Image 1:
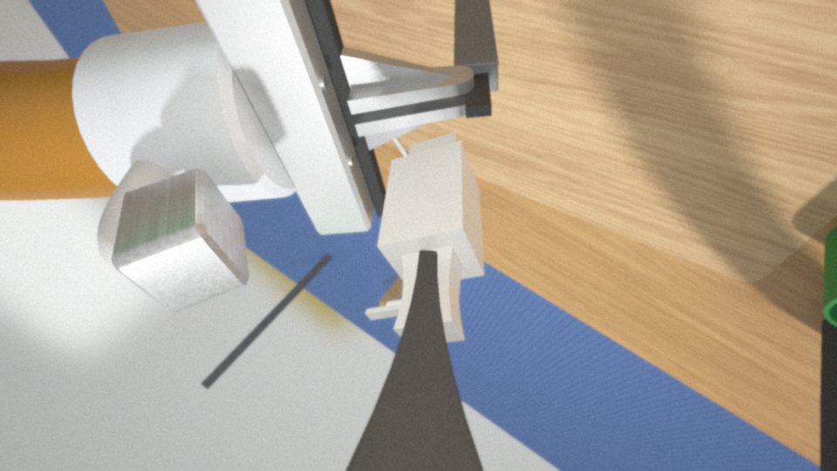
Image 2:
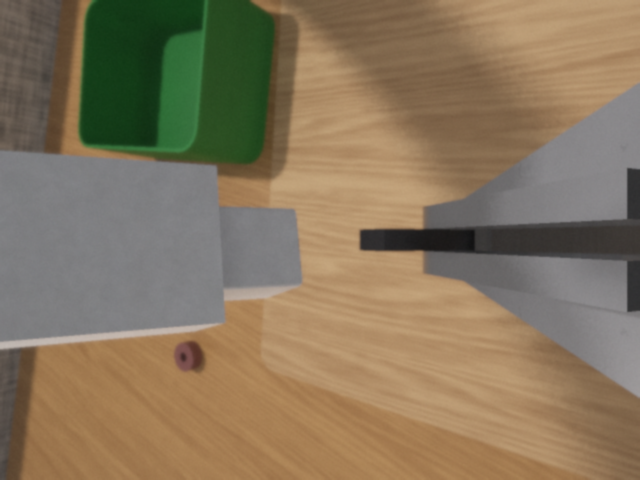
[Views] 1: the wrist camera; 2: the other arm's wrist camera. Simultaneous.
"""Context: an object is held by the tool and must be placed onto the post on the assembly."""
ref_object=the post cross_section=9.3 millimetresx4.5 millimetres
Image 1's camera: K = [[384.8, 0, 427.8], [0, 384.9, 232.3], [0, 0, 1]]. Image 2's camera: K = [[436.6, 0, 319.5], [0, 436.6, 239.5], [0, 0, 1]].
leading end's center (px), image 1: [437, 151]
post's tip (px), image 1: [478, 111]
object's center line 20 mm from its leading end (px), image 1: [435, 195]
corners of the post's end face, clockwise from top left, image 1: [465, 107], [491, 104], [491, 116], [465, 118]
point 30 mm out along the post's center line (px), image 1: [482, 165]
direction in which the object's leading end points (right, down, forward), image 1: [0.04, -0.76, 0.65]
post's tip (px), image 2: [371, 239]
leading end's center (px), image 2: [280, 256]
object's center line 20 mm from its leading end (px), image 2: [134, 259]
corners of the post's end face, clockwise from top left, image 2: [359, 229], [384, 228], [384, 251], [359, 250]
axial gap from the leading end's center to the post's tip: 0.0247 m
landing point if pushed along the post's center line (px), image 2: [414, 254]
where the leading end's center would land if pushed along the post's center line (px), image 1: [440, 108]
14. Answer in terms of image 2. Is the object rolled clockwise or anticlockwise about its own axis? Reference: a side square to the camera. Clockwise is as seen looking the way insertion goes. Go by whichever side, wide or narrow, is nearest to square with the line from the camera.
anticlockwise
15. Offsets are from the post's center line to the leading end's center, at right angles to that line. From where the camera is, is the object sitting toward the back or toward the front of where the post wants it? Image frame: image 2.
front
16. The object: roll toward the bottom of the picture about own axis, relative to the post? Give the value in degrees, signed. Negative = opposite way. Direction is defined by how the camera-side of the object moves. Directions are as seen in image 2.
-13
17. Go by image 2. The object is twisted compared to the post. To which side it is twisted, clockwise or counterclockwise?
Counterclockwise
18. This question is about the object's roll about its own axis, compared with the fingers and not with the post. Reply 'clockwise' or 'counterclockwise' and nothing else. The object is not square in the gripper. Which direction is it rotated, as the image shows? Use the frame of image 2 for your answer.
counterclockwise
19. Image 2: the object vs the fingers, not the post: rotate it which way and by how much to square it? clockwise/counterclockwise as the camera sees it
clockwise, 23°
